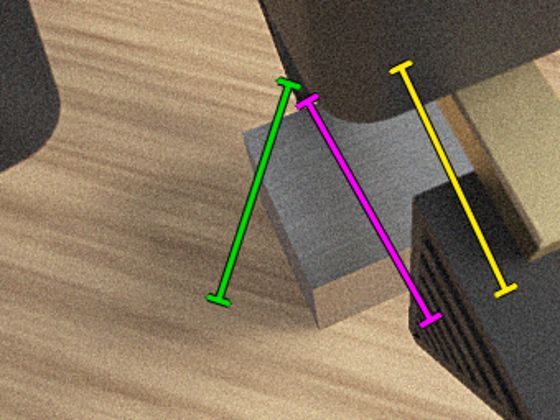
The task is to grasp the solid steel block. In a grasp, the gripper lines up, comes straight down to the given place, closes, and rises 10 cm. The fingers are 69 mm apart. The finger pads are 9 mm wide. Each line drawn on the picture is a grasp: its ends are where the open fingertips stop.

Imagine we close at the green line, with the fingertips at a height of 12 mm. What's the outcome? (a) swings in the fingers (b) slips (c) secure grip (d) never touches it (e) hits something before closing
b
